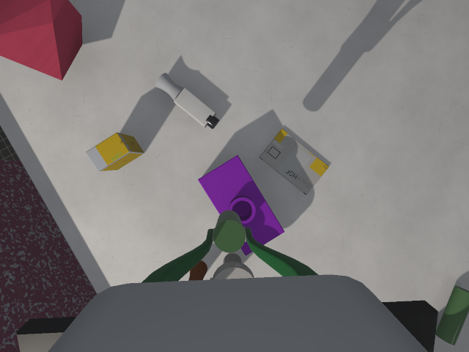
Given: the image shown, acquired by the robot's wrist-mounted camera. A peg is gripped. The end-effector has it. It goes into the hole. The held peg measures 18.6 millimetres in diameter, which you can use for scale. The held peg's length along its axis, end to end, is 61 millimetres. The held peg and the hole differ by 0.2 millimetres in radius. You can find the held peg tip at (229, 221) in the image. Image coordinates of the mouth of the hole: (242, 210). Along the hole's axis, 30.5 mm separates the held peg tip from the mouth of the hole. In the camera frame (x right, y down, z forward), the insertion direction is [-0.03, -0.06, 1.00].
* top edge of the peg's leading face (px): (229, 210)
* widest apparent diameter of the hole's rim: 20 px
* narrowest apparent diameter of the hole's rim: 20 px
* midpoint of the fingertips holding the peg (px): (229, 230)
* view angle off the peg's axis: 8 deg
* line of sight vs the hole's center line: 12 deg
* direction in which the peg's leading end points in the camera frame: [-0.03, 0.05, 1.00]
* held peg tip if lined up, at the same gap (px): (244, 217)
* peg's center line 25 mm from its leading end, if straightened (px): (229, 229)
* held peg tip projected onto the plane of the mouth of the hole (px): (228, 213)
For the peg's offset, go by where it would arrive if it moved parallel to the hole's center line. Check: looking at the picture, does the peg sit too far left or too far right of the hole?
Too far left
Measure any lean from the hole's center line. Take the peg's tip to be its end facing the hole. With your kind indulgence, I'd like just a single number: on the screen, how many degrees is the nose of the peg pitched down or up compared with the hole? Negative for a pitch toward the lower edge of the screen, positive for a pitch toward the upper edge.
-6°
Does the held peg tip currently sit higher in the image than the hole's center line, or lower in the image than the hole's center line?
lower
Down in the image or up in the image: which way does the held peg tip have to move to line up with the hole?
up
